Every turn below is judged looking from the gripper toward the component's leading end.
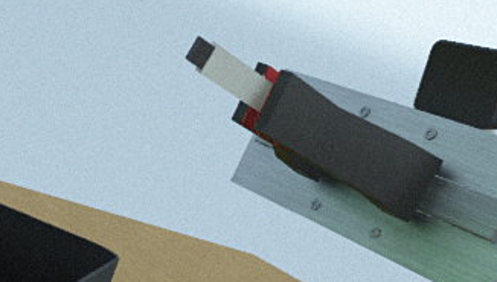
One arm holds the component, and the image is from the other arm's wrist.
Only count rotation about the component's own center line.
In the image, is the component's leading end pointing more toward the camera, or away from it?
Toward
